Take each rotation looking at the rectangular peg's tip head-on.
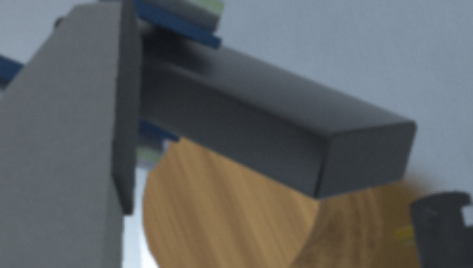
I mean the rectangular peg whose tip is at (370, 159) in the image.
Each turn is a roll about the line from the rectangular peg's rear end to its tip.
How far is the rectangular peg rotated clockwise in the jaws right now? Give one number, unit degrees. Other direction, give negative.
-17

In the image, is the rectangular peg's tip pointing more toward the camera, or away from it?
toward

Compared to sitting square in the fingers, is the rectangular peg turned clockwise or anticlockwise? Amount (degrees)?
anticlockwise, 17°
